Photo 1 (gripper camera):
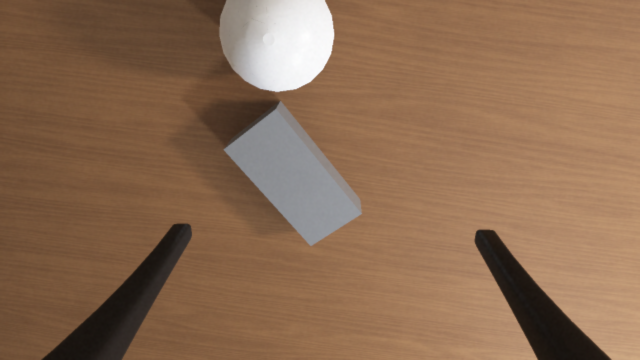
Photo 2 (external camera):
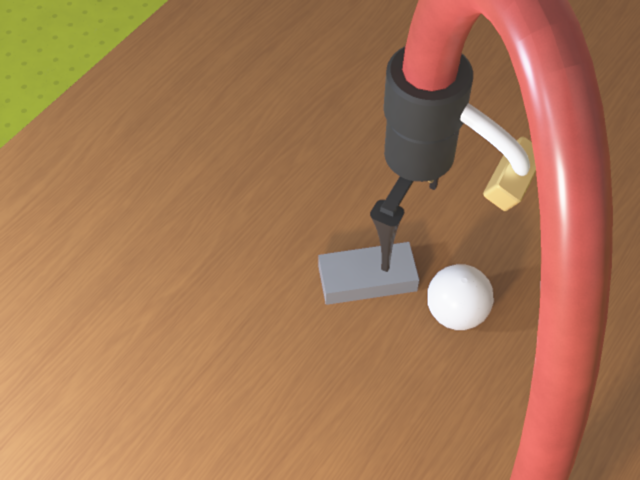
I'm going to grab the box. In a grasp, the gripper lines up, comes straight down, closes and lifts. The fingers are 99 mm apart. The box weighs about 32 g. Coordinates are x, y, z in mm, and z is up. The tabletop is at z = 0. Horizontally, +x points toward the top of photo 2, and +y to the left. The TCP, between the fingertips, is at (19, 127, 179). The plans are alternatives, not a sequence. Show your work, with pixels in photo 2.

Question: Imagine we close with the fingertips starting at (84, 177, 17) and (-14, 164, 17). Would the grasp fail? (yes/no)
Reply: Open fingertips: (352, 258) and (366, 337)
Their height above the table: 17 mm
Way in: a finger hits the box at (353, 251).
Answer: yes

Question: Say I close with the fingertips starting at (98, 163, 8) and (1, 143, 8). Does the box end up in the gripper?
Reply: Open fingertips: (364, 252) and (384, 328)
Their height above the table: 8 mm
Way in: clear.
The fingers overlap it by 17 mm from their tips.
Width at the pads: 50 mm
Once gripped, the pads press on it head-on.
Weight: about 32 g
Center of mass: (367, 273), 3 mm horizontally from the middle of where it's gripped
The pads can hold that.
Answer: Yes

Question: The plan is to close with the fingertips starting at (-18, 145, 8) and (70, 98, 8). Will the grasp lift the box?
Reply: Open fingertips: (383, 343) and (422, 273)
Their height above the table: 8 mm
Way in: clear.
The fingers overlap it by 17 mm from their tips.
They only catch its edge, so the first finger pushes it aside.
Answer: No.

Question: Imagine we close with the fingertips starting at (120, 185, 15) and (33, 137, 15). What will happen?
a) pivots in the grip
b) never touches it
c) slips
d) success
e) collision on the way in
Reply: Open fingertips: (344, 233) and (389, 299)
Their height above the table: 15 mm
Way in: clear.
The fingers overlap it by 10 mm from their tips.
Width at the pads: 53 mm
Once gripped, the pads press on it about 15° from head-on.
Weight: about 32 g
Center of mass: (367, 273), 3 mm horizontally from the middle of where it's gripped
The pads can hold that.
Answer: d
